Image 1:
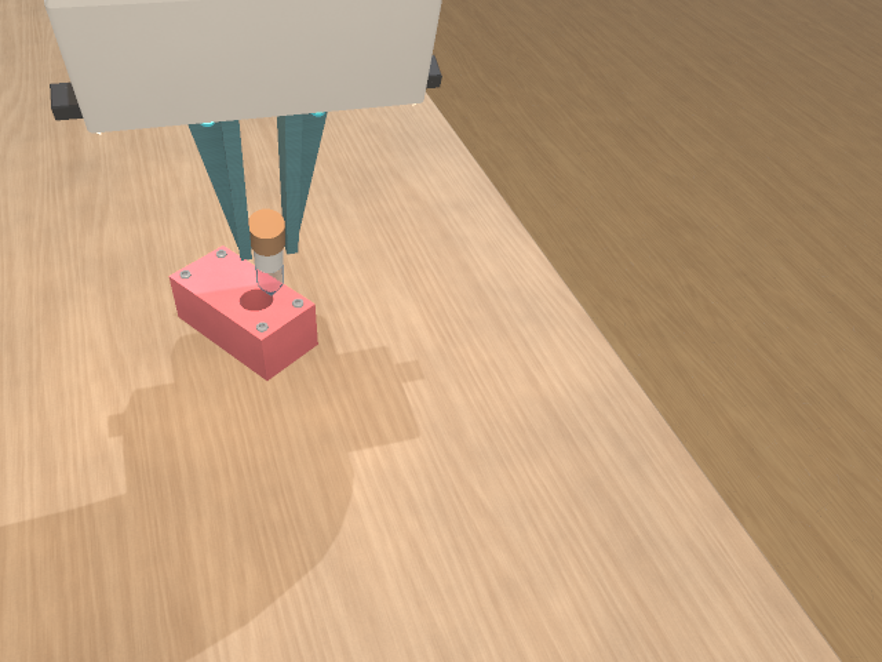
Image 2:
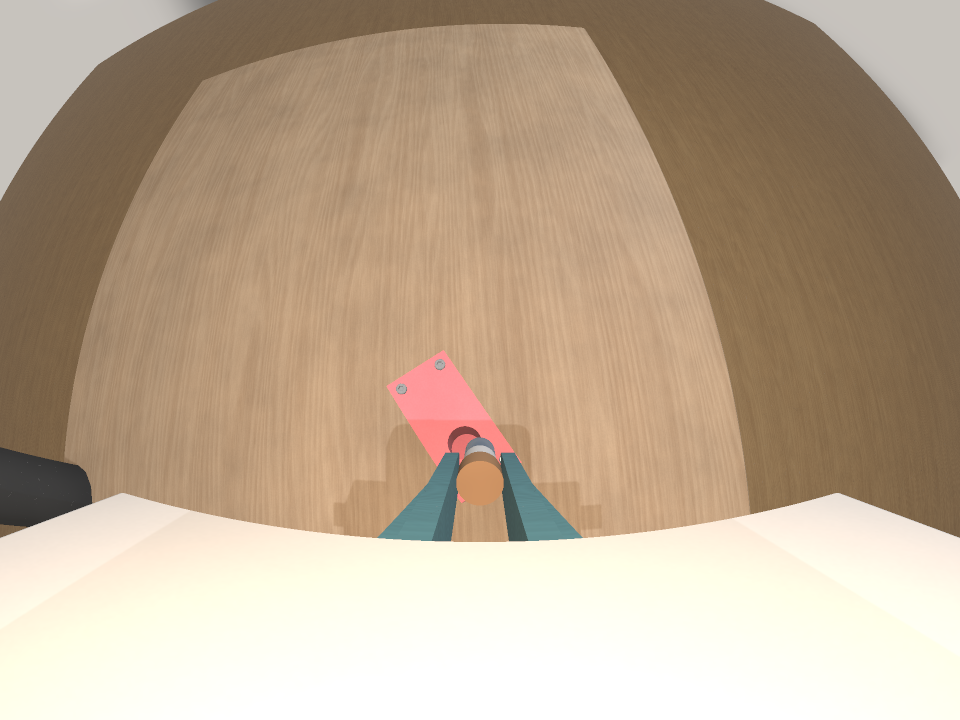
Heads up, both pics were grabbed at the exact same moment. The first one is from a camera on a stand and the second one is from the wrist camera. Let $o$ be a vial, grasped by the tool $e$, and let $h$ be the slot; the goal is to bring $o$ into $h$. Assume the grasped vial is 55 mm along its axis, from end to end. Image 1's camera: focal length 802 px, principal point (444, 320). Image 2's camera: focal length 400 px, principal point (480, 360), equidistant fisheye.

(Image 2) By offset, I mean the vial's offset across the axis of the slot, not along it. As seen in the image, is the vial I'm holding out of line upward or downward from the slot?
downward
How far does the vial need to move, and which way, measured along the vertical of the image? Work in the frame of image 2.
2 mm toward the top
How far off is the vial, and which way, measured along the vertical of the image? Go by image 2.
2 mm toward the bottom
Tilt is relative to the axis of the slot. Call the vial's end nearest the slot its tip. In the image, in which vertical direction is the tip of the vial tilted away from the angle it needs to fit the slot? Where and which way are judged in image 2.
Up
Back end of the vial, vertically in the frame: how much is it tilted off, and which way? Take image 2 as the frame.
19°, down
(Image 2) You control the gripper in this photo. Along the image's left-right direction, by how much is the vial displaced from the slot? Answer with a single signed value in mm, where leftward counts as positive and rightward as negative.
-7 mm
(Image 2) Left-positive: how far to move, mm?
7 mm
